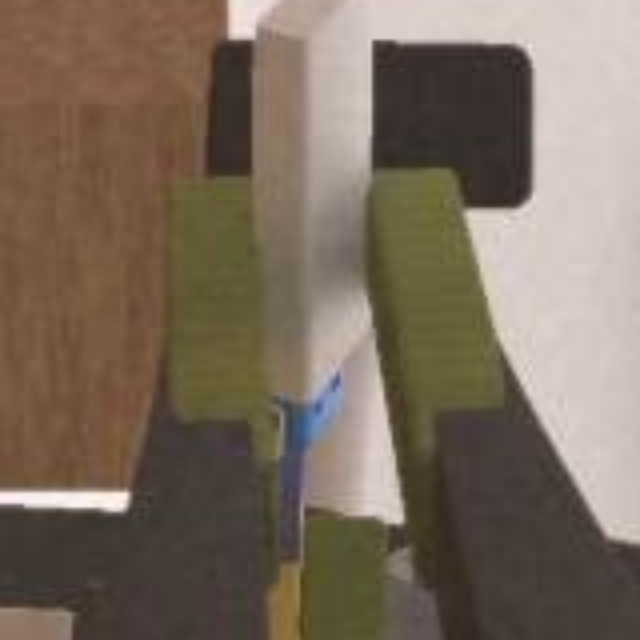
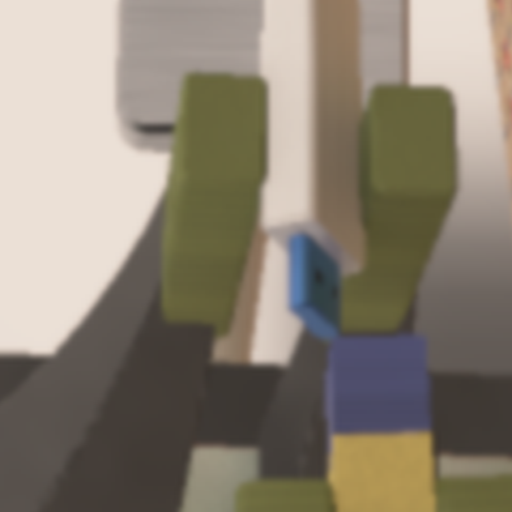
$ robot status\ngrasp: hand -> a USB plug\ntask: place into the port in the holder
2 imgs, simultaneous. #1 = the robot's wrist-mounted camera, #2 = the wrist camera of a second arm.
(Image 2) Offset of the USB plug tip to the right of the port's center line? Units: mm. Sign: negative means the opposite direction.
-5.1
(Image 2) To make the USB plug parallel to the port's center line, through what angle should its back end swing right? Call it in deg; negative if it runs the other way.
-1
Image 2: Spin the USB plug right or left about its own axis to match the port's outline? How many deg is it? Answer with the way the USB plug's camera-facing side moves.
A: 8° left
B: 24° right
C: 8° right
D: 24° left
B
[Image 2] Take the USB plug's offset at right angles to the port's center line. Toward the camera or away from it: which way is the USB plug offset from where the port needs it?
Away
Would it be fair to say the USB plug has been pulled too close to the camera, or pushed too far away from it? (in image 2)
pushed
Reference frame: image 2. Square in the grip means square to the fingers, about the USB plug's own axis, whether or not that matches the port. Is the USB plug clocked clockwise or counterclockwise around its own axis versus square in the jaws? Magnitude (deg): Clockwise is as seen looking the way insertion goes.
30° clockwise
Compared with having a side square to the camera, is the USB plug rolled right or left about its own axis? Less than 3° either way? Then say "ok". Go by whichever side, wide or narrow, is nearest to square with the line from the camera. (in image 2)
left
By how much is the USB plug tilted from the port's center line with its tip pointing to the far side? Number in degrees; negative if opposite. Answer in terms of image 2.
-6
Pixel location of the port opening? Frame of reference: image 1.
[261, 435]
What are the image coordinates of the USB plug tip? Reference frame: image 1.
[314, 422]
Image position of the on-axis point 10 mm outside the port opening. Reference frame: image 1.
[263, 337]
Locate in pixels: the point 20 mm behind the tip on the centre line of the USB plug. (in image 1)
[313, 227]
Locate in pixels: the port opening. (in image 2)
[374, 359]
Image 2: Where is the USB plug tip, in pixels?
[314, 322]
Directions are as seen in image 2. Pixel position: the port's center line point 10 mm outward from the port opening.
[369, 248]
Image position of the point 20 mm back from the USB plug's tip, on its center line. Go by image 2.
[313, 124]
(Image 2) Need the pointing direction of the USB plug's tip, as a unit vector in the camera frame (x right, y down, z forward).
[0.01, 0.83, -0.56]
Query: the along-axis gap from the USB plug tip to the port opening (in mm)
4.9
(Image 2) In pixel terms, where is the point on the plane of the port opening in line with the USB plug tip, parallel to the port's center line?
[316, 376]
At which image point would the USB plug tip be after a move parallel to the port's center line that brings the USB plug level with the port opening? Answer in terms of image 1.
[312, 471]
